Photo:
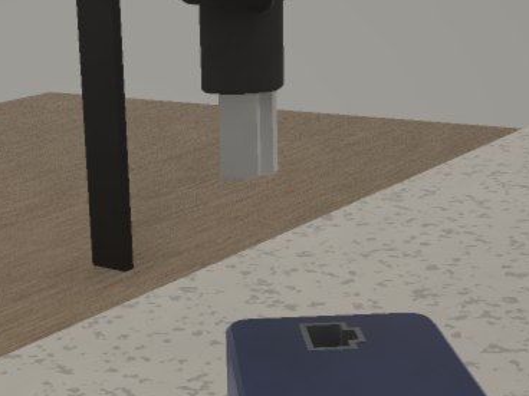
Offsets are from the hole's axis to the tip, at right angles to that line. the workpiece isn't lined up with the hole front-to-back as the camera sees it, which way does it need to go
back, away from the camera
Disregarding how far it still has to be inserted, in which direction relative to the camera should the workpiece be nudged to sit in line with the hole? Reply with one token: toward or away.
away
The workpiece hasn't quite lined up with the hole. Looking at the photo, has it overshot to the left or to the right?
It has overshot to the left.
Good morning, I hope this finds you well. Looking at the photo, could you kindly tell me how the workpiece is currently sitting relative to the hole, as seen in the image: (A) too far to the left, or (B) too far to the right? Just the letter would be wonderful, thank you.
A
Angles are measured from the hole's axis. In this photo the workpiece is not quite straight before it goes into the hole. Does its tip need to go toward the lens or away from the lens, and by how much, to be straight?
Away from the lens, 3°
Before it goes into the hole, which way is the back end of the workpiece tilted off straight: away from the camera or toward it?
The back end is tilted 3° away from the camera.
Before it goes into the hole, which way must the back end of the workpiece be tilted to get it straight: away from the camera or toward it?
The back end must be tilted 3° toward the camera.
